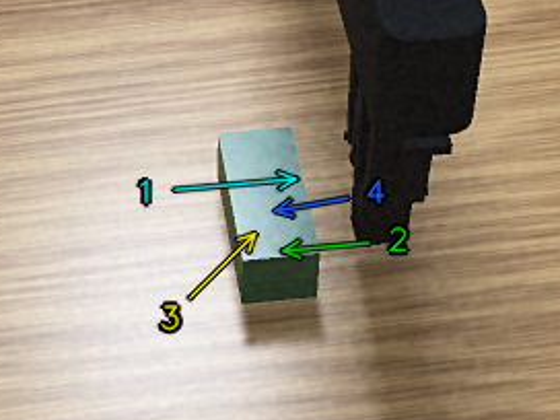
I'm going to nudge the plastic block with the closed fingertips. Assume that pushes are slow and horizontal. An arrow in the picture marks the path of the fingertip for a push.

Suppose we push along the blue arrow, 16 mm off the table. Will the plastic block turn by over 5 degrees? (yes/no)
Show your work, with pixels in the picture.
The push goes from (348, 198) to (275, 210).
In the picture, it goes mostly left.
The center of mass is at (266, 213).
The push's line passes through the center of mass.
Pushing left, through the center of mass, slides it with almost no turn.
Answer: no
